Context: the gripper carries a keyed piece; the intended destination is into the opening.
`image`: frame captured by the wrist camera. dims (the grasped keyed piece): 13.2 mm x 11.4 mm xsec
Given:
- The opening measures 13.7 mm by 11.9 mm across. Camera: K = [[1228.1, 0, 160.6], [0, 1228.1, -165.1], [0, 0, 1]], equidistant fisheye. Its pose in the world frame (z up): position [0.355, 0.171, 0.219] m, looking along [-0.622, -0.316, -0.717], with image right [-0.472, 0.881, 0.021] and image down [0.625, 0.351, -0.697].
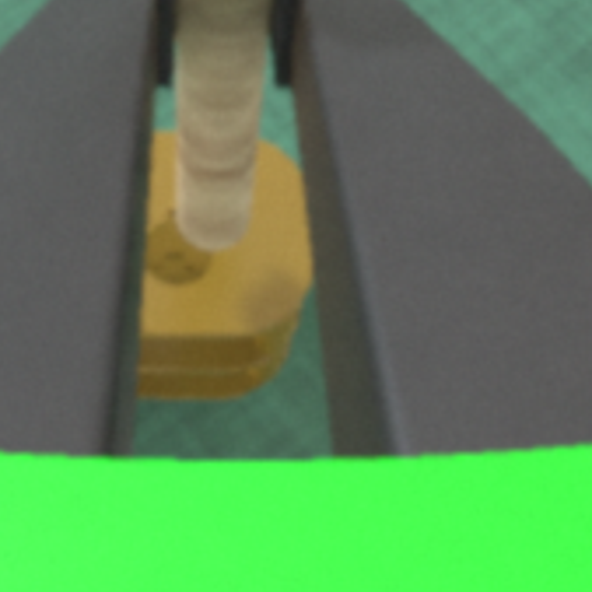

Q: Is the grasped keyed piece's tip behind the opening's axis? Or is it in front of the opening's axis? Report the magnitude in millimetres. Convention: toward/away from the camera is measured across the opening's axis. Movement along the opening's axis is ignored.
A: 2.0 mm behind
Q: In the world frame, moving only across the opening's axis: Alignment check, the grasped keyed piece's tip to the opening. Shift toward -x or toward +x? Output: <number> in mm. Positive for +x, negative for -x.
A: 3.9
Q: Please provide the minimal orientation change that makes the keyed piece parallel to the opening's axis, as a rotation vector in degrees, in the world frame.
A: [-2, -1, 0]
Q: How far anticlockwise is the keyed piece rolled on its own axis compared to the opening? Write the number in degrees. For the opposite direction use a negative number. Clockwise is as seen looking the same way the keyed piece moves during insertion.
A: 0
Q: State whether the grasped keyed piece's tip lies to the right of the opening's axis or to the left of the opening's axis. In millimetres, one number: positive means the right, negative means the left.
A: 5.2
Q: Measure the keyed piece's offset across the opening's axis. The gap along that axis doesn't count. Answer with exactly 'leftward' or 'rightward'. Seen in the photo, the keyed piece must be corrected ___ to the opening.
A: leftward
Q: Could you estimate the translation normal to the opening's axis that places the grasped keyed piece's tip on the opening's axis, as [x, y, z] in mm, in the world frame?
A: [3.9, -4.1, 0.0]
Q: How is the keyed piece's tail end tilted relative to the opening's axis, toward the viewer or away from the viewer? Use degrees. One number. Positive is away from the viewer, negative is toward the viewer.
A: 0
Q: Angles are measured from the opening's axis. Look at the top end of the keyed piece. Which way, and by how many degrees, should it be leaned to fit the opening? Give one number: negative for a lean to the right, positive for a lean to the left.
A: -2°
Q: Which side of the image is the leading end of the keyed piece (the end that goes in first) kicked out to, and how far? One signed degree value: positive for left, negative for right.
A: -2°
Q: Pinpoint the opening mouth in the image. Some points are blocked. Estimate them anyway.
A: (177, 252)
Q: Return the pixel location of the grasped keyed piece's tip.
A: (213, 217)
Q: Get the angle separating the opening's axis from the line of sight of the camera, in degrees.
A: 25
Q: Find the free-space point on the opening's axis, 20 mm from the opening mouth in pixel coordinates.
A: (181, 197)
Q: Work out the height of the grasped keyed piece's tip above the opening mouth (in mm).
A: 9.9
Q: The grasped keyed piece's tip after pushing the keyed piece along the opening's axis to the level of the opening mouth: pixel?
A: (210, 244)
